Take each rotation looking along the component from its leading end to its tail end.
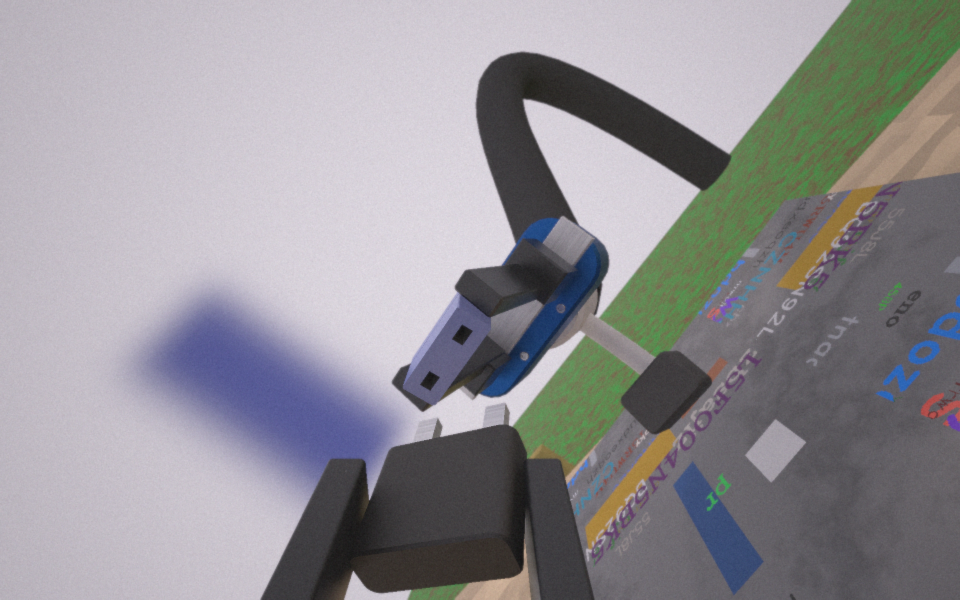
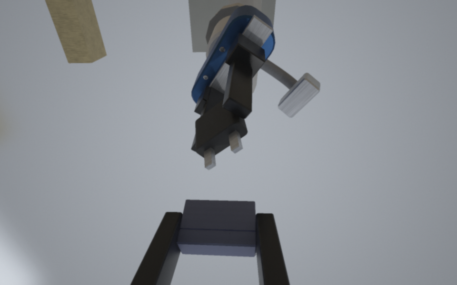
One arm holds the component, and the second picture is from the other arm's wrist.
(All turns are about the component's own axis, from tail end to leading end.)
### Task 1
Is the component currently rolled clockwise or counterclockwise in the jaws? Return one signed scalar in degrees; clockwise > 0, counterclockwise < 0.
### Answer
20

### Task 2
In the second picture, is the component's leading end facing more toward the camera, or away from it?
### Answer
toward

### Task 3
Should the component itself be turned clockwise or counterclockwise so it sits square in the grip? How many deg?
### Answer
20° counterclockwise
